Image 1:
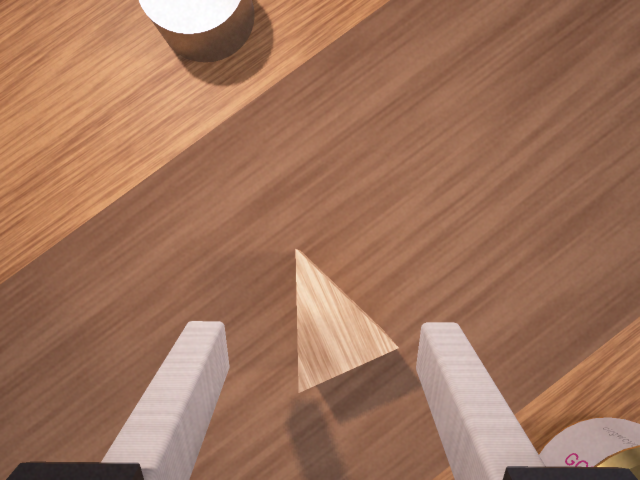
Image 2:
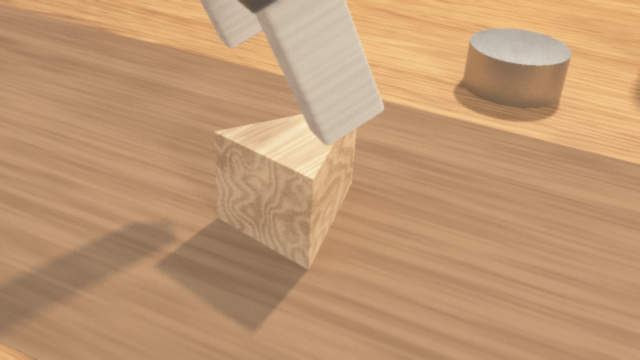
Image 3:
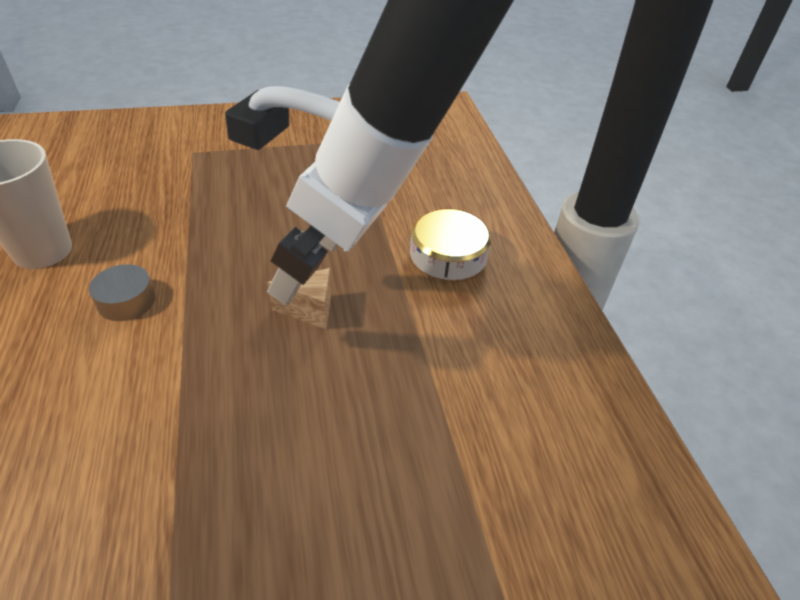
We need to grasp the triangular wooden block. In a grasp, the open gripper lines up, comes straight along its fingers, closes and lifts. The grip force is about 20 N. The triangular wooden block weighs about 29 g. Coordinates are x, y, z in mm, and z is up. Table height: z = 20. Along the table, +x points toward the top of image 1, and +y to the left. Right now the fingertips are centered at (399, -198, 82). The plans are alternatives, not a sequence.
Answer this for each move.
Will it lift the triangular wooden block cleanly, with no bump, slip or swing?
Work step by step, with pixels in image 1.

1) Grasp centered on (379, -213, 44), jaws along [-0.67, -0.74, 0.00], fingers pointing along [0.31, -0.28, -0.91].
Open fingertips: (299, 319) and (408, 420)
Their height above the table: 24 mm
Way in: a finger hits the triangular wooden block at (297, 322).
Answer: No

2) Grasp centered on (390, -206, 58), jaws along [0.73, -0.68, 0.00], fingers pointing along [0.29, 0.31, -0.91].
Open fingertips: (286, 412) and (394, 293)
Their height above the table: 38 mm
Way in: clear.
The fingers overlap it by 4 mm from their tips.
They meet a corner or a slope.
That's too steep for friction to hold.
Answer: No
